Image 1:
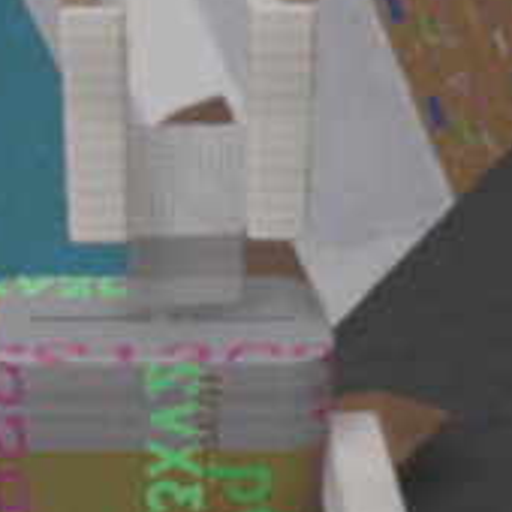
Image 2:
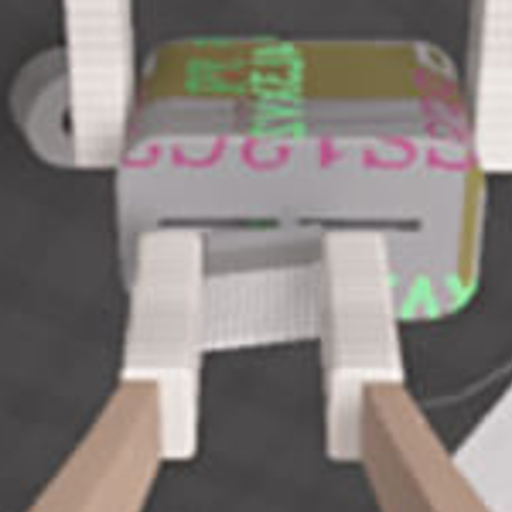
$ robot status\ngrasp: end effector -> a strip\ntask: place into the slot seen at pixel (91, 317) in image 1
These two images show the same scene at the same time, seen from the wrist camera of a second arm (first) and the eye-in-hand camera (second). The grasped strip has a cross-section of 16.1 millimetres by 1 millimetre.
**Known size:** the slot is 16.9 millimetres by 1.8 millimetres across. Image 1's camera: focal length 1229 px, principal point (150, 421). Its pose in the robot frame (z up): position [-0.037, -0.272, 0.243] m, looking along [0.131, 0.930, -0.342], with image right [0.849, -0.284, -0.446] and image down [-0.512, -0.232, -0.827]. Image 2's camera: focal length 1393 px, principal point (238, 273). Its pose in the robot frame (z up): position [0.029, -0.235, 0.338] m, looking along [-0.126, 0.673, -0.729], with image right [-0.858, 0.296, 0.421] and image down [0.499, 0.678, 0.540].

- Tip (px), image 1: (184, 303)
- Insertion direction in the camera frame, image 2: [0.03, -0.50, 0.87]
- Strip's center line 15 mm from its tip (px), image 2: (261, 294)
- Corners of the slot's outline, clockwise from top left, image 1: (33, 314), (150, 314), (150, 320), (32, 320)
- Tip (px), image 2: (264, 232)
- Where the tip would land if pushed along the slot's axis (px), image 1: (184, 317)

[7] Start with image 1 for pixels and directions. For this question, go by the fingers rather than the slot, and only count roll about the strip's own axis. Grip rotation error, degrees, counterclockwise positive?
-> +9°

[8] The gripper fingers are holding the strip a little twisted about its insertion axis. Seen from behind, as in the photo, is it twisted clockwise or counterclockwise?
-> Counterclockwise
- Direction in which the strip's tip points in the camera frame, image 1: [-0.01, 0.91, 0.42]
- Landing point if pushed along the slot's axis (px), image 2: (264, 225)

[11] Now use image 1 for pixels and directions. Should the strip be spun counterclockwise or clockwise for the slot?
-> Clockwise

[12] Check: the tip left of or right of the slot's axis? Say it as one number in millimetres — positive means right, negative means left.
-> +13
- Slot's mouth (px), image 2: (359, 226)
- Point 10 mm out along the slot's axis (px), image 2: (362, 261)
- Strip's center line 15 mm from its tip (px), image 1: (187, 199)

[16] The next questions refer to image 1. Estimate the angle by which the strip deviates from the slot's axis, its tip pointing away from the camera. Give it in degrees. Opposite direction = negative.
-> -4

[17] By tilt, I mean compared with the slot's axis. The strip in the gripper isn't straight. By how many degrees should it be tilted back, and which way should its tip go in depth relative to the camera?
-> 4°, tip away from the camera

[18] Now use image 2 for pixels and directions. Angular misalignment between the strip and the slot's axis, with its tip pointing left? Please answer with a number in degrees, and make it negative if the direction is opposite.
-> -1
